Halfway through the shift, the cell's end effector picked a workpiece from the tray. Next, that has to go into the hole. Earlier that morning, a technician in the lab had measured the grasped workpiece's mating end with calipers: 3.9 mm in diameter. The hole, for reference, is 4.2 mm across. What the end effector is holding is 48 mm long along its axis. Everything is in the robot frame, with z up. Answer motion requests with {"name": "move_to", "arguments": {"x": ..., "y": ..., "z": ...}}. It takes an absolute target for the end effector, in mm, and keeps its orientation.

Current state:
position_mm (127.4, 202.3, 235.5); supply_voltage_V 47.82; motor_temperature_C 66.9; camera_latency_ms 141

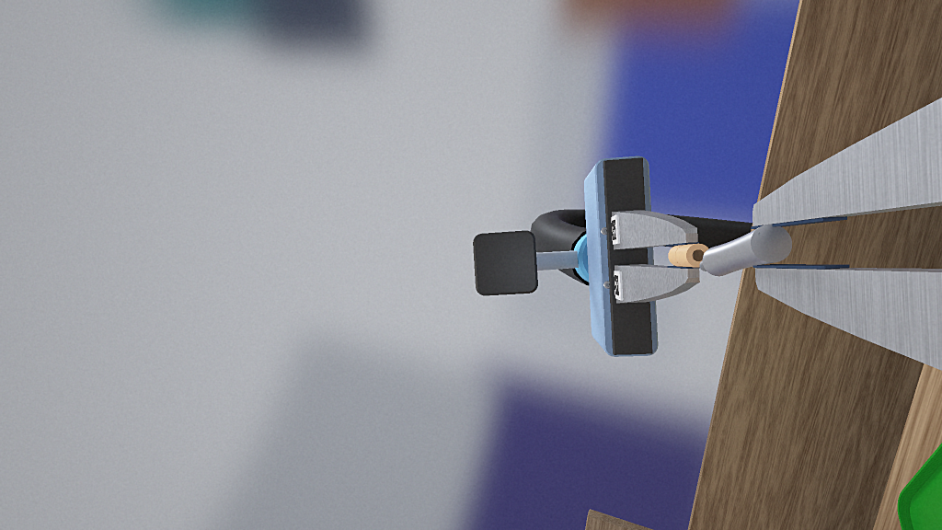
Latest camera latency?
141 ms
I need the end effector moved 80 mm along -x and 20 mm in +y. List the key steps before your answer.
Now at (127.4, 202.3, 235.5)
Move by (-80.0, 20.0, 0.0)
x: 127.4 - 80.0 = 47.4
y: 202.3 + 20.0 = 222.3
z: 235.5 + 0.0 = 235.5
Final answer: {"name": "move_to", "arguments": {"x": 47.4, "y": 222.3, "z": 235.5}}
